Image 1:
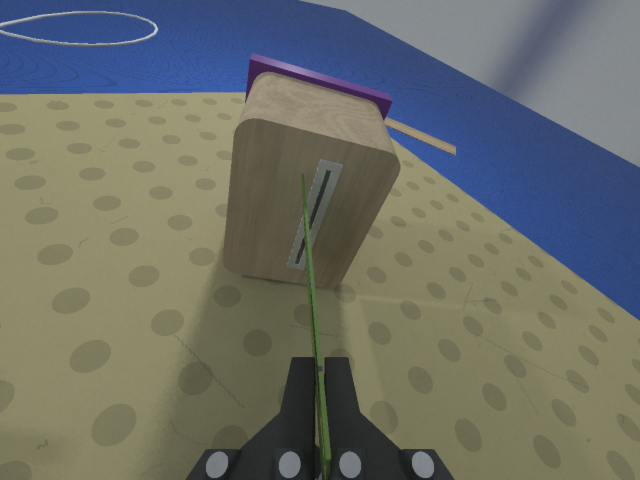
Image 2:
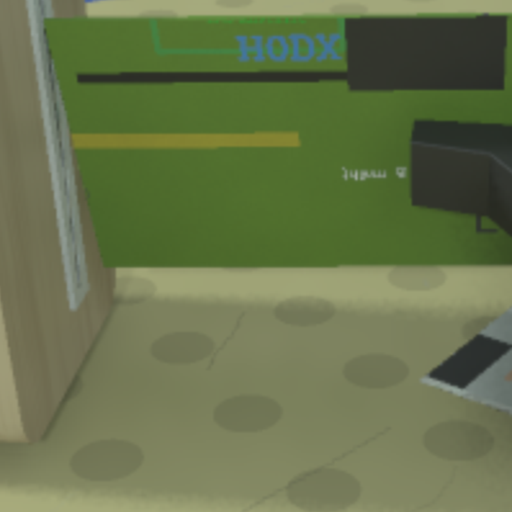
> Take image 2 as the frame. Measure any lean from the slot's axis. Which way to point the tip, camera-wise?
Away from the camera.

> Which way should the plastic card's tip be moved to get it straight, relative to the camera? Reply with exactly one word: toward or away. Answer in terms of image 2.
away

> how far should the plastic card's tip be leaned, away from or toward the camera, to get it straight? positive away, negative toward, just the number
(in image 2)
+3°

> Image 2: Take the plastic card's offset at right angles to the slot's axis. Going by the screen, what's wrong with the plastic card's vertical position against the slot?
It's low

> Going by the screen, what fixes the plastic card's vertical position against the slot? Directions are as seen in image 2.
Bring it higher

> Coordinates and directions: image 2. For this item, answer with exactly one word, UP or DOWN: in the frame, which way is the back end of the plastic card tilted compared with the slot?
UP

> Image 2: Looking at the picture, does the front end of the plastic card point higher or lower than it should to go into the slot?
lower

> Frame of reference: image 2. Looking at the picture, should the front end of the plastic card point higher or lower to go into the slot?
higher

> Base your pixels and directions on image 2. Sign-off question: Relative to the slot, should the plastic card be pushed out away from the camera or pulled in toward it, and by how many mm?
Out away from the camera, 2.2 mm
